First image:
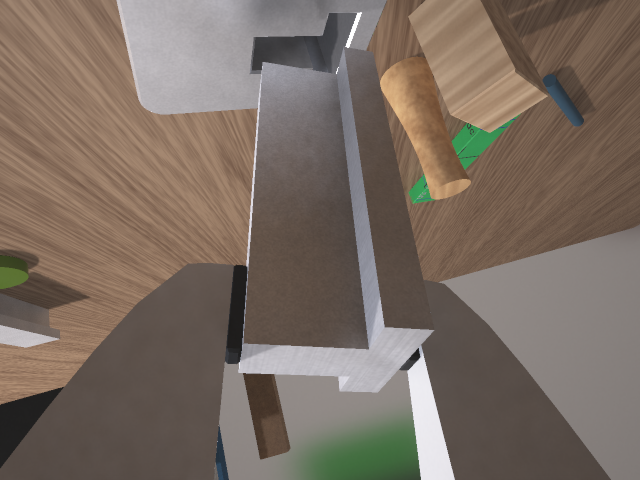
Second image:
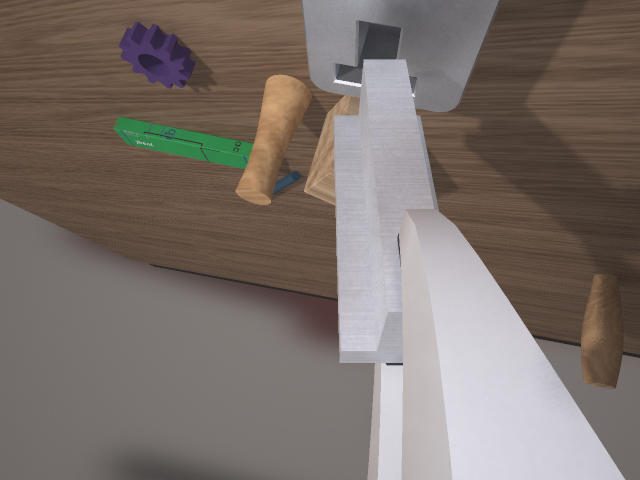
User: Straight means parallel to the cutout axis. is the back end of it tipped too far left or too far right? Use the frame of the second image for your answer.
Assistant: right
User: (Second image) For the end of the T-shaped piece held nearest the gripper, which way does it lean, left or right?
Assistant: right
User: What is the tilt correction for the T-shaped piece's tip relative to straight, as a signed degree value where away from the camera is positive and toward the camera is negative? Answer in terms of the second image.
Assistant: -18°
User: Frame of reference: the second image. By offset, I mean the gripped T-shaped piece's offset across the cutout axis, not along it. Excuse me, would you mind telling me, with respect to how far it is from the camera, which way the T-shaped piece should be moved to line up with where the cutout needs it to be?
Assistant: Farther from the camera
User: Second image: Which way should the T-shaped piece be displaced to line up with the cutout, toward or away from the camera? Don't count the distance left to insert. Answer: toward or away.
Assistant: away
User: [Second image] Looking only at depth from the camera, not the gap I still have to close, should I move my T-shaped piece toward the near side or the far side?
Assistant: Toward the far side.
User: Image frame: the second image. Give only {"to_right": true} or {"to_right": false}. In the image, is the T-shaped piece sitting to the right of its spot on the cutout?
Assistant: {"to_right": true}
